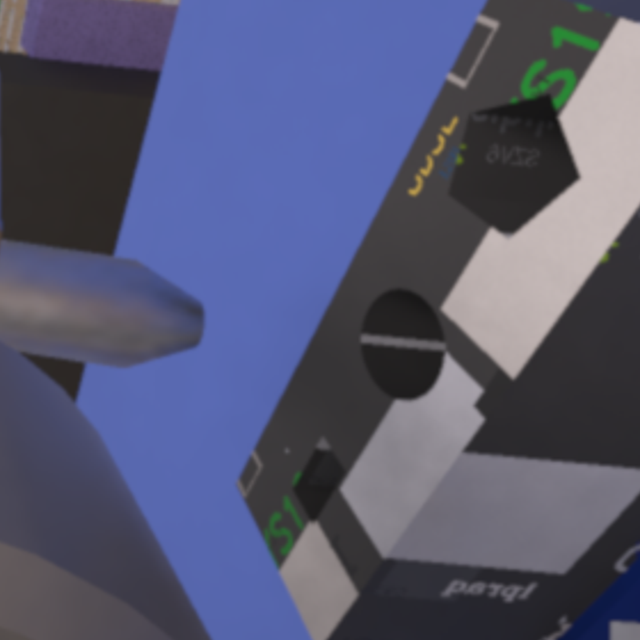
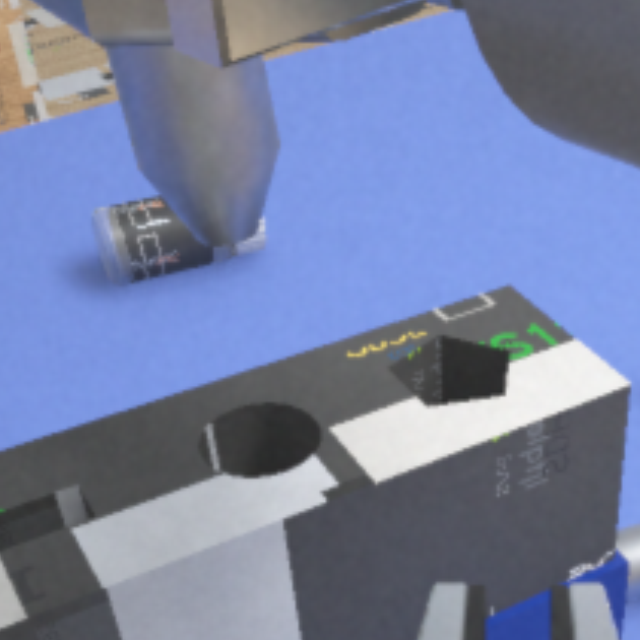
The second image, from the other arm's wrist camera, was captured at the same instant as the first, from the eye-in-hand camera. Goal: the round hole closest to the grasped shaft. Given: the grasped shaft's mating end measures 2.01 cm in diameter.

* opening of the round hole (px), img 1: (399, 343)
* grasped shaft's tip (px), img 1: (195, 323)
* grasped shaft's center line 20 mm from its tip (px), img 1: (84, 306)
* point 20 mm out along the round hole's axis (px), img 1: (293, 333)
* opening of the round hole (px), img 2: (260, 439)
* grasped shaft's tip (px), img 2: (228, 234)
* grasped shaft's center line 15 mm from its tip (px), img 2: (204, 133)
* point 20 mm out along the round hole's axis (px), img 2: (244, 338)
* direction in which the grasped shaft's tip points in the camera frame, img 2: [0.08, 0.82, 0.57]
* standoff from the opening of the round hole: 38 mm
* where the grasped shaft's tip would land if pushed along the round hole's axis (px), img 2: (261, 439)
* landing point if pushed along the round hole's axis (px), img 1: (400, 344)

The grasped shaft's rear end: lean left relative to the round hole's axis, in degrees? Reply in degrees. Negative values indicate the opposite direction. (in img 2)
4

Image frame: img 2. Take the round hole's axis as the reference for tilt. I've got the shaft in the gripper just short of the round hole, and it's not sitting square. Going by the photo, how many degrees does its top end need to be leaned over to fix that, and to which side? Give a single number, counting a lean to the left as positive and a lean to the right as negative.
-4°

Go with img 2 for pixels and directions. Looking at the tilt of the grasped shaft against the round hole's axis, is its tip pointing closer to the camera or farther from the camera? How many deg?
7 degrees closer

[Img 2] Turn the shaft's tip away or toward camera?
away
